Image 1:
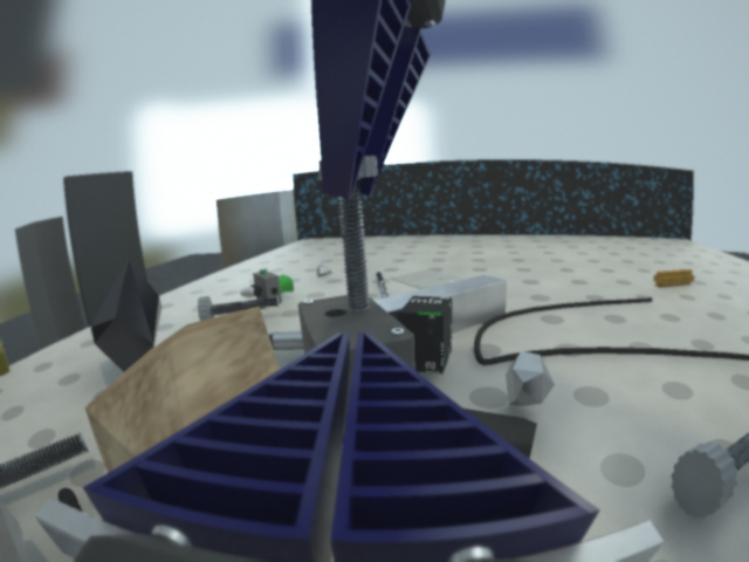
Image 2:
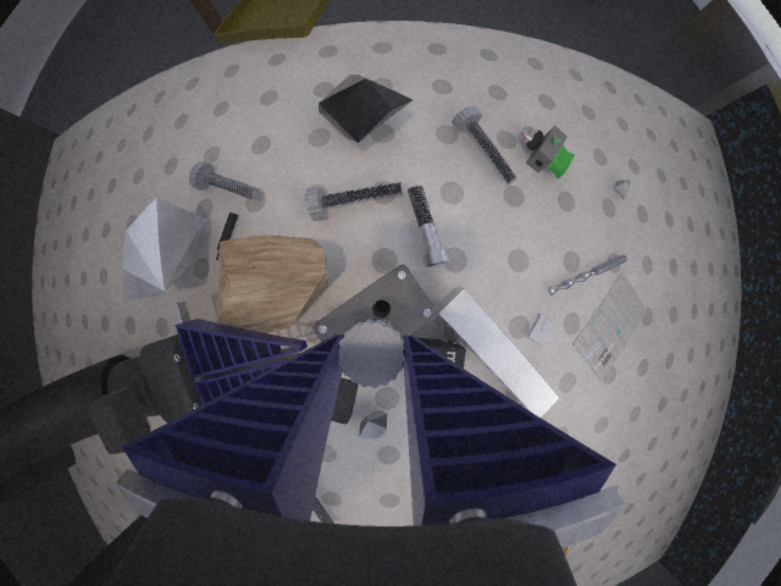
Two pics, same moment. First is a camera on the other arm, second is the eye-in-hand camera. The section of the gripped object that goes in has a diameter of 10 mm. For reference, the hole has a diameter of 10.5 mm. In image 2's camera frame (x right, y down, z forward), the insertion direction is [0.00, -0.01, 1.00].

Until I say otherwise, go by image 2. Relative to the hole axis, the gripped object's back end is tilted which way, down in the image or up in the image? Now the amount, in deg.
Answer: down, 1°
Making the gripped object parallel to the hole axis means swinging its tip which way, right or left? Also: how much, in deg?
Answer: left, 3°
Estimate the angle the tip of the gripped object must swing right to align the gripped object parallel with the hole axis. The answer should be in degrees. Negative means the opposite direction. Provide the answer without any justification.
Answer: -3
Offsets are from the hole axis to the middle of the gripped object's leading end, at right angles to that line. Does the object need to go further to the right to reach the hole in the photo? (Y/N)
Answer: N
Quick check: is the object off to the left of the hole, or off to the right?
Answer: It's off to the right.
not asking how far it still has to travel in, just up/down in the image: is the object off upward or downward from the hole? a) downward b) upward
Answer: a
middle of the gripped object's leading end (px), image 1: [358, 307]
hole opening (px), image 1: [335, 313]
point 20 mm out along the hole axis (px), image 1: [331, 270]
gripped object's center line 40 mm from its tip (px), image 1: [351, 218]
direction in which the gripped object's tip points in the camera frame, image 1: [0.06, 0.95, 0.31]
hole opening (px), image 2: [381, 309]
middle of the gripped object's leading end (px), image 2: [384, 328]
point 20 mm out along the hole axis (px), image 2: [380, 311]
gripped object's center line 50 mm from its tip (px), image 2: [375, 346]
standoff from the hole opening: 2.5 mm
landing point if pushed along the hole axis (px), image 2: [384, 327]
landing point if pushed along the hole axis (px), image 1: [359, 312]
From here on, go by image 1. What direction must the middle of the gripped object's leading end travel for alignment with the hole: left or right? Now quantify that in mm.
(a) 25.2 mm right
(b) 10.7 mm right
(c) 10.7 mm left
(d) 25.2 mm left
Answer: c
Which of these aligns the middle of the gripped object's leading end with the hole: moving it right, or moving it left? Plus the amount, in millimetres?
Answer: left, 10.7 mm
